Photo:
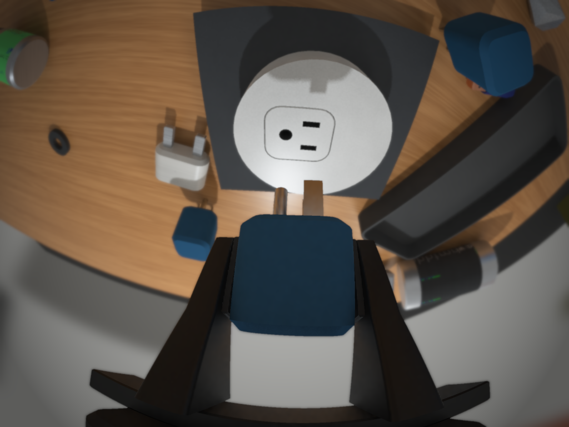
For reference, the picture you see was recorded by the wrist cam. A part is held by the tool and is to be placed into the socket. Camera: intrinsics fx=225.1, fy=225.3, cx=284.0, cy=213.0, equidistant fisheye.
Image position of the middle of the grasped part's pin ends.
(297, 190)

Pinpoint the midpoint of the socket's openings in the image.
(298, 135)

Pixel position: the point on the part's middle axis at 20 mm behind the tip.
(295, 243)

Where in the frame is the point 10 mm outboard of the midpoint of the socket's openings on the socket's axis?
(298, 147)

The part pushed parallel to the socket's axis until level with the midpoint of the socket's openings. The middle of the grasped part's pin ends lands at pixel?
(297, 142)

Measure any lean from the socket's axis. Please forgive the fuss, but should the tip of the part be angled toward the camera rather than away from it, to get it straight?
No

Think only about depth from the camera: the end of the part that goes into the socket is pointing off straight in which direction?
Toward the camera

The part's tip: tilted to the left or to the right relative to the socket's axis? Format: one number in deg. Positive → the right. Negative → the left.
1

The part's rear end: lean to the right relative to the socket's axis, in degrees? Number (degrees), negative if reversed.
-1

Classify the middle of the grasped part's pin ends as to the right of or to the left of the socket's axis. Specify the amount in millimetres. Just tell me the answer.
left, 0.4 mm

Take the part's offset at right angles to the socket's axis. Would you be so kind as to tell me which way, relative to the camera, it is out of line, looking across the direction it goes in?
Away from the camera

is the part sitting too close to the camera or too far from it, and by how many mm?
too far from the camera, 3.6 mm
